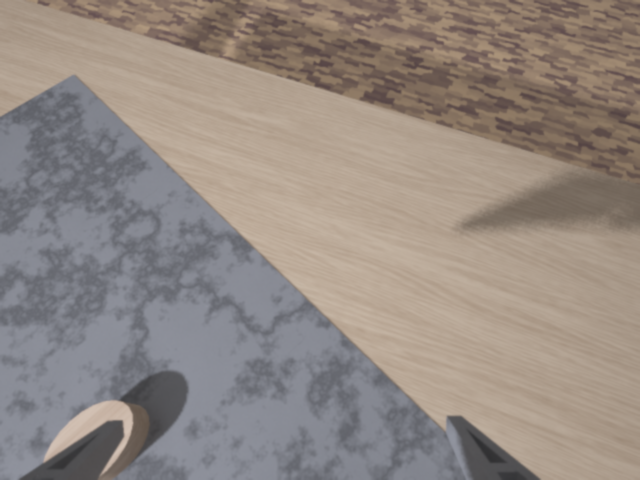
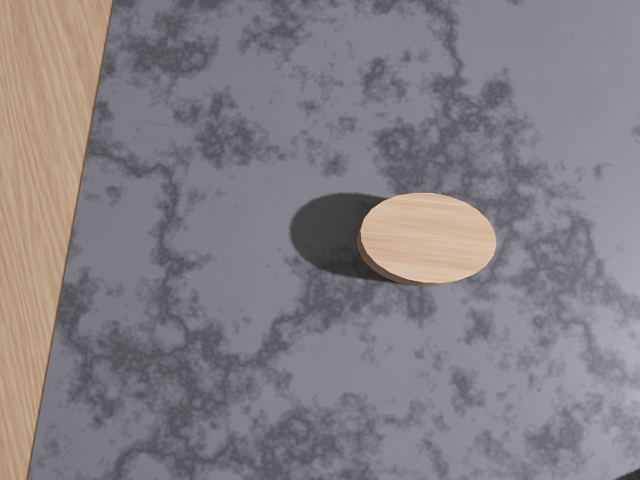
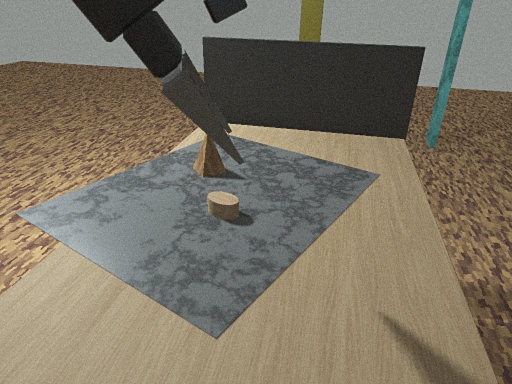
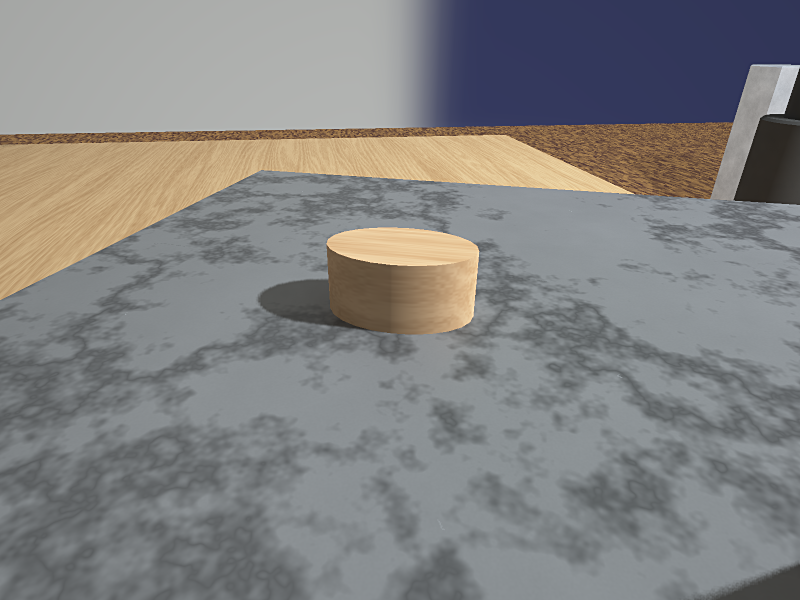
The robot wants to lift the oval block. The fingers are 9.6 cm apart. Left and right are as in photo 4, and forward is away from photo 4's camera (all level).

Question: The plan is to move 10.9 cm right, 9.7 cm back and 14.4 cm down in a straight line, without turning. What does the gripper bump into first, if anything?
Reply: Nothing
